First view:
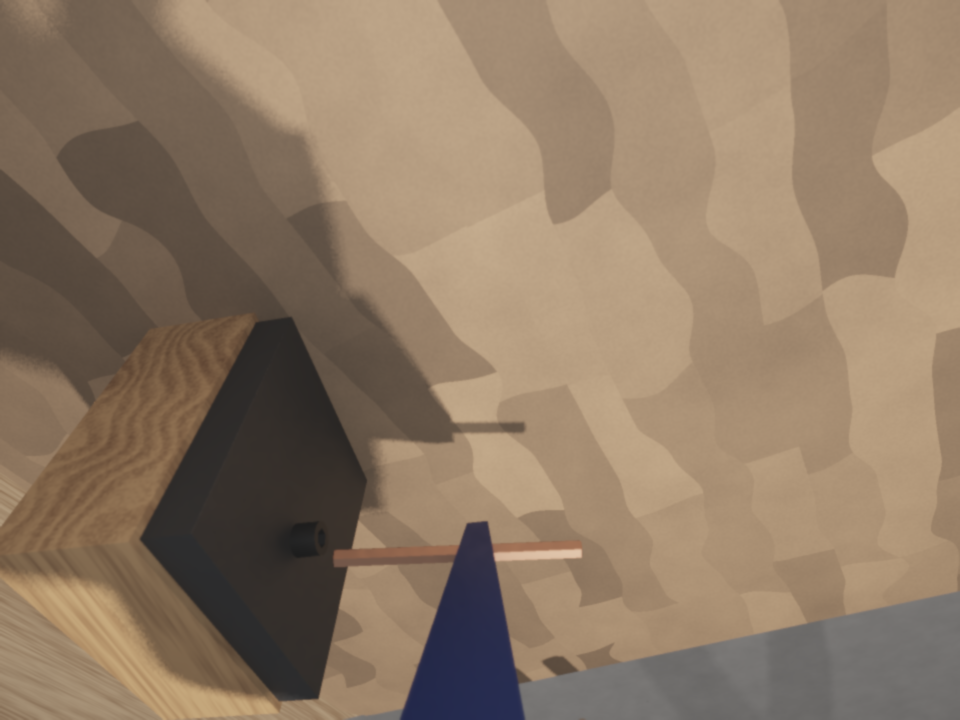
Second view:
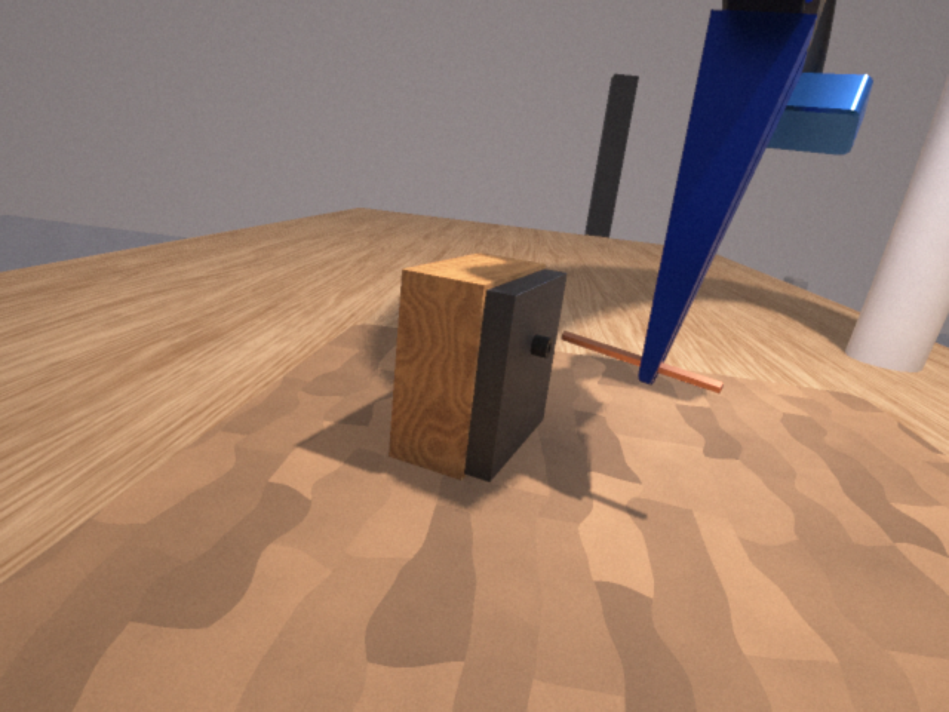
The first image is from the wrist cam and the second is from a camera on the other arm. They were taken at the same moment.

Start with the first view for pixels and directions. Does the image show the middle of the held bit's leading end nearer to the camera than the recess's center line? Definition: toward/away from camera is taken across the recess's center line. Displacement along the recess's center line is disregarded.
Yes
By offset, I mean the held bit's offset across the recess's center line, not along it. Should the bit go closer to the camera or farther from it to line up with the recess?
Farther
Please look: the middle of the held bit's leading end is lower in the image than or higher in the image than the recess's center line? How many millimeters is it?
4.8 mm lower
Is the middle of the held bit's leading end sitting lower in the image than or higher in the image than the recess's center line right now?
Lower
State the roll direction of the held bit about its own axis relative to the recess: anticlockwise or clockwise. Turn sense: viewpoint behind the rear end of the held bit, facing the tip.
Clockwise
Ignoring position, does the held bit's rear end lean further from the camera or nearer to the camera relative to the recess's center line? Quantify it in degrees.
10° further
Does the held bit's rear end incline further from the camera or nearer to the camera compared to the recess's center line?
Further
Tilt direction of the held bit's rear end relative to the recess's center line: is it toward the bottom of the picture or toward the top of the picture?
Down
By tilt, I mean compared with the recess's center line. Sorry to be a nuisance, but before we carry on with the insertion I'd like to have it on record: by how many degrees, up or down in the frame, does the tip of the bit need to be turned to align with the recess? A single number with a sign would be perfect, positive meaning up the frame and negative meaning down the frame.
-3°
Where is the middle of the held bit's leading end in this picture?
(334, 558)
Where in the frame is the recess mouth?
(321, 538)
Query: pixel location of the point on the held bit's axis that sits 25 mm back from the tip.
(442, 554)
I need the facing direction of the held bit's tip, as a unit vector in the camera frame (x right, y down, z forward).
[-1.00, 0.04, -0.01]
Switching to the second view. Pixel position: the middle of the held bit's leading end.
(563, 335)
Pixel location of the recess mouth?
(549, 348)
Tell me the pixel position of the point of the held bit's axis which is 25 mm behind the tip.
(627, 356)
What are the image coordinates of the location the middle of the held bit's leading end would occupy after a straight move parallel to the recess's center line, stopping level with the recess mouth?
(551, 332)
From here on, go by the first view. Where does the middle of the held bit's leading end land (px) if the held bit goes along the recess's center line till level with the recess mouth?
(315, 560)
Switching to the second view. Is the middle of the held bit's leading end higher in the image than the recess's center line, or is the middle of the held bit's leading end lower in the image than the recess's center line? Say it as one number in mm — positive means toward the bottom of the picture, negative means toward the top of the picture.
-5.8
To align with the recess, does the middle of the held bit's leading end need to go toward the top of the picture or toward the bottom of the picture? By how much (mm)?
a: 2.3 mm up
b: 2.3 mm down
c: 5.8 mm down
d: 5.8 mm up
c
